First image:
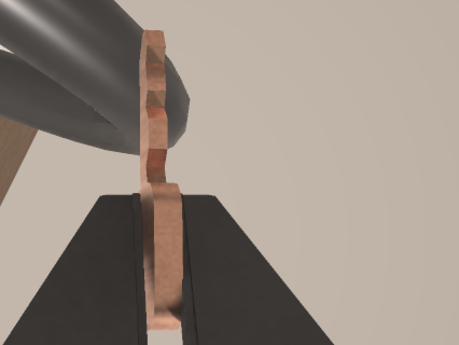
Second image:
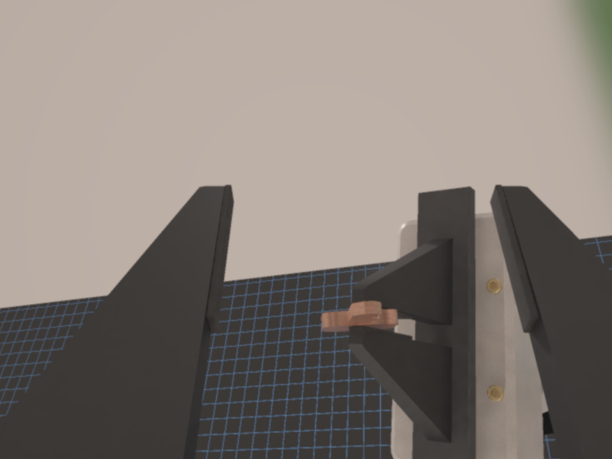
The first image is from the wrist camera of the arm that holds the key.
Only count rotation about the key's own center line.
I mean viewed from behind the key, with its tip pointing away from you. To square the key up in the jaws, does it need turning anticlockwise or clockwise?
Anticlockwise

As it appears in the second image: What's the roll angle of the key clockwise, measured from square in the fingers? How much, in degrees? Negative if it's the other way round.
-6

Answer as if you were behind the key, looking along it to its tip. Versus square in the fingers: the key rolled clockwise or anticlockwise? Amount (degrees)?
6° clockwise
